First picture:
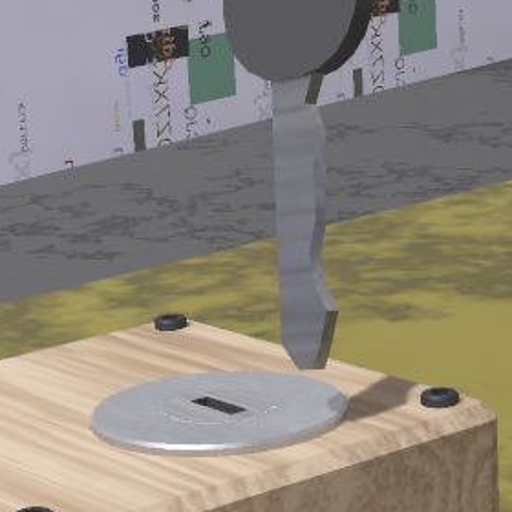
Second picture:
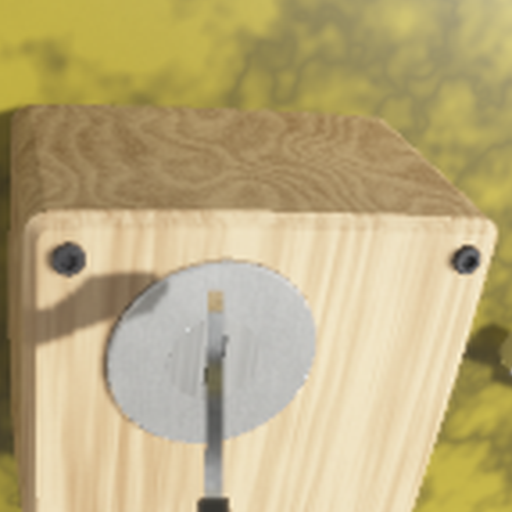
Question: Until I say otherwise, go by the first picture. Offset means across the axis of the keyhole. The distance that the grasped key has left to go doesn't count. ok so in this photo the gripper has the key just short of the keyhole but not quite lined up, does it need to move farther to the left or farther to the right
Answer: farther to the left

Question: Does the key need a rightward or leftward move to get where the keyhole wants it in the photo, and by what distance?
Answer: Leftward, 10.7 mm

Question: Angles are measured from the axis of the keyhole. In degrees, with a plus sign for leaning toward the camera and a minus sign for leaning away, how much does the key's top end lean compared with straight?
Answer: -18°

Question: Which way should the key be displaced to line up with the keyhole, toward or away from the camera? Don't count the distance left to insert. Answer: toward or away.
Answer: away

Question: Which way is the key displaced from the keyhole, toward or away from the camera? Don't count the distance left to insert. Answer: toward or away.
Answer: toward

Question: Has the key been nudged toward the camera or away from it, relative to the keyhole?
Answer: Toward it
